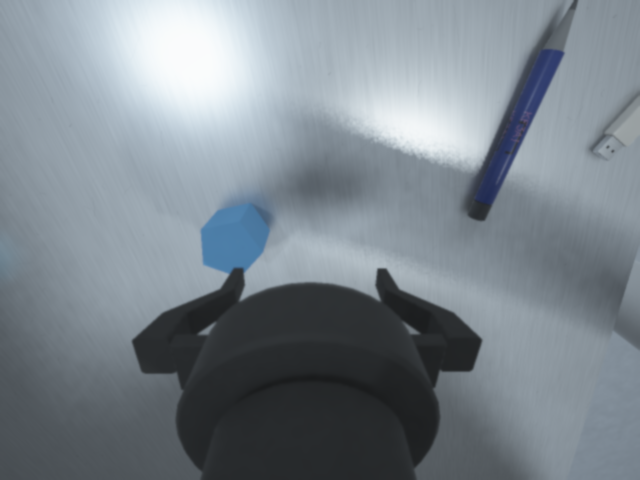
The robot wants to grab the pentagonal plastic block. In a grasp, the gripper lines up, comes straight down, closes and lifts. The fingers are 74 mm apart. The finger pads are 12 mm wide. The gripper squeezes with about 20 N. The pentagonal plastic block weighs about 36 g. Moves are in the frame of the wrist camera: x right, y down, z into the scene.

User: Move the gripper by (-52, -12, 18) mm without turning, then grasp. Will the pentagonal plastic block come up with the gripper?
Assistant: No

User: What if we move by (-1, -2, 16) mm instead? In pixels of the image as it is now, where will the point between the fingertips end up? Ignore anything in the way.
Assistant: (310, 270)

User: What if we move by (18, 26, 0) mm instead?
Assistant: (342, 323)

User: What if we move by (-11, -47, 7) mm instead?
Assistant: (292, 194)

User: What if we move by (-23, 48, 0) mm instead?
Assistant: (270, 362)

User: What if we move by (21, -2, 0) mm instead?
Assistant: (347, 273)

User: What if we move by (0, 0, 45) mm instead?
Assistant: (312, 269)

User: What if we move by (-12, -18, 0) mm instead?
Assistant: (288, 245)

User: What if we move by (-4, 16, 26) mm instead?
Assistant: (305, 297)
